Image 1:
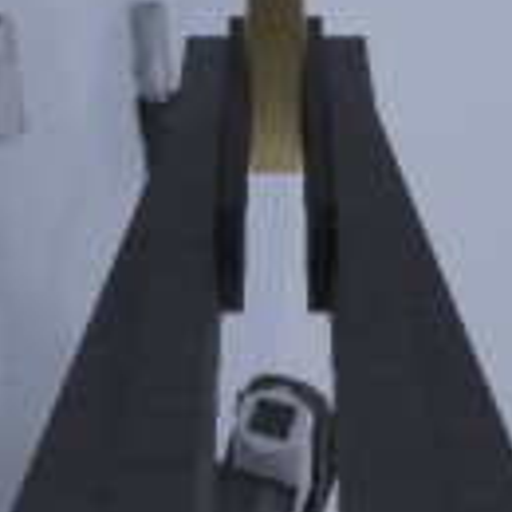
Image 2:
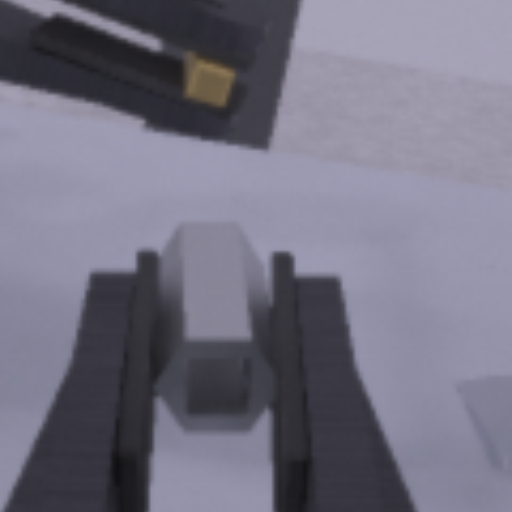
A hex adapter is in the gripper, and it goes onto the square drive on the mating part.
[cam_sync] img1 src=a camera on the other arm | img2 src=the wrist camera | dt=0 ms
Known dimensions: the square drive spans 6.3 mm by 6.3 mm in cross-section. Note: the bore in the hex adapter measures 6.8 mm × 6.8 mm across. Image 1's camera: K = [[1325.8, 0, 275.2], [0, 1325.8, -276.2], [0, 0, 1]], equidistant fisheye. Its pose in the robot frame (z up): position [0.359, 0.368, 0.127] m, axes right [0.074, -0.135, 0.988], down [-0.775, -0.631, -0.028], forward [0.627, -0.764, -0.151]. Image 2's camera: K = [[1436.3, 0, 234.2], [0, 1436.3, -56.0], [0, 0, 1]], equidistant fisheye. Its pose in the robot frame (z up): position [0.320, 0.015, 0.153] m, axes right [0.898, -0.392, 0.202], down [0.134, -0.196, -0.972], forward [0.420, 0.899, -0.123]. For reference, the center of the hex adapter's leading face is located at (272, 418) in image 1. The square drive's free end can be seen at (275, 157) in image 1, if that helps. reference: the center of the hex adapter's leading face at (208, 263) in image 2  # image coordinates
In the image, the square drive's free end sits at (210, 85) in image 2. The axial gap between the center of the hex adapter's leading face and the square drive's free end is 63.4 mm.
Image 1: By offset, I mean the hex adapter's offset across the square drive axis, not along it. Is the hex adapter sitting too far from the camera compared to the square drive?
No
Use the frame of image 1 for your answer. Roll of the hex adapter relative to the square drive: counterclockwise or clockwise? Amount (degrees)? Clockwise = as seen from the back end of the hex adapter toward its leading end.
counterclockwise, 18 degrees
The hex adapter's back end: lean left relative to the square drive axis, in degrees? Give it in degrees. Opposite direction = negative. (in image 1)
0
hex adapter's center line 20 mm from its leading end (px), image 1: (273, 473)
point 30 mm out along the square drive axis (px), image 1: (275, 296)
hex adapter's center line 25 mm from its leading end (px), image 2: (216, 371)
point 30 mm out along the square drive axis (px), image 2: (213, 156)
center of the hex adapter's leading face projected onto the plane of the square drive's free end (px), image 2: (202, 87)
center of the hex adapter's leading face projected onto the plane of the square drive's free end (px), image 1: (271, 164)
